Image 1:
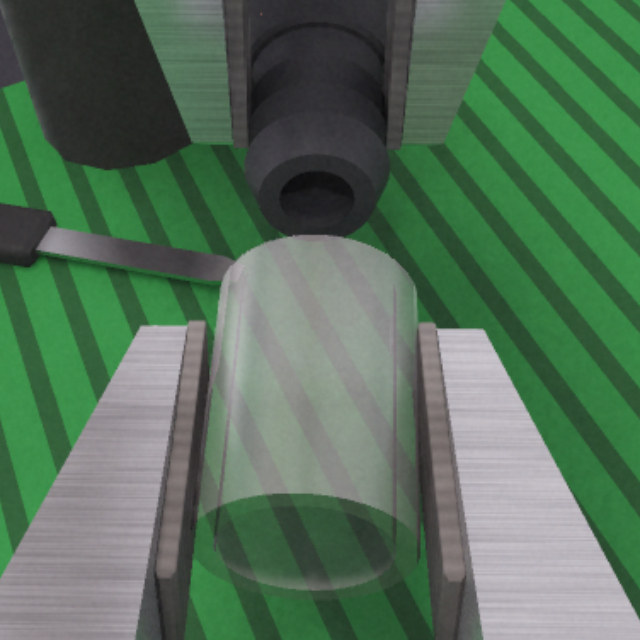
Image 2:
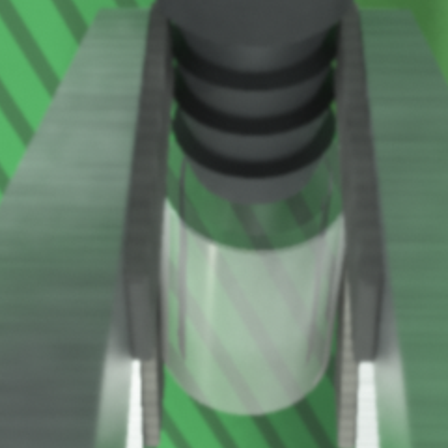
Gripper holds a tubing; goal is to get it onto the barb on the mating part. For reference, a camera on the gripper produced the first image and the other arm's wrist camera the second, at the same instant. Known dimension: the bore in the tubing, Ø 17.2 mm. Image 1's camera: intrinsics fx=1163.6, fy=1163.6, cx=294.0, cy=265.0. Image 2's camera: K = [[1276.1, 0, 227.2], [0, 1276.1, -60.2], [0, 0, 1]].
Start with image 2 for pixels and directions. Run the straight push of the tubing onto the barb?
No. Tilt the tubing's back end 2° right and 5° towards the camera, pivoting on its leading end. Shift the tubing 6.9 mm towards the camera. Then slide it straight on.
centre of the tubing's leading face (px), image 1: (318, 298)
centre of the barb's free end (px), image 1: (317, 199)
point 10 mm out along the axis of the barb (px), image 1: (316, 262)
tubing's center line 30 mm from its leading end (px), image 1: (304, 546)
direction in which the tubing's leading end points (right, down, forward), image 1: [0.06, -0.76, 0.64]
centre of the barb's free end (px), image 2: (253, 159)
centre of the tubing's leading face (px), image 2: (256, 174)
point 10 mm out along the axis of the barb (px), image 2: (253, 228)
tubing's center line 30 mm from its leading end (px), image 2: (245, 335)
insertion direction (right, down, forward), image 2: [-0.01, -0.84, -0.54]
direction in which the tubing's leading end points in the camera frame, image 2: [0.03, -0.79, -0.61]
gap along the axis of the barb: 8.6 mm
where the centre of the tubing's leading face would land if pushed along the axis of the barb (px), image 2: (256, 116)
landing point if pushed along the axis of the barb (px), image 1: (318, 244)

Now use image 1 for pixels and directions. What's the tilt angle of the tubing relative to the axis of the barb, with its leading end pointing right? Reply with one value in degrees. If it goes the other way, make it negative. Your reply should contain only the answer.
2

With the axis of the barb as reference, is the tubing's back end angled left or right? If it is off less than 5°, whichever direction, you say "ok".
ok
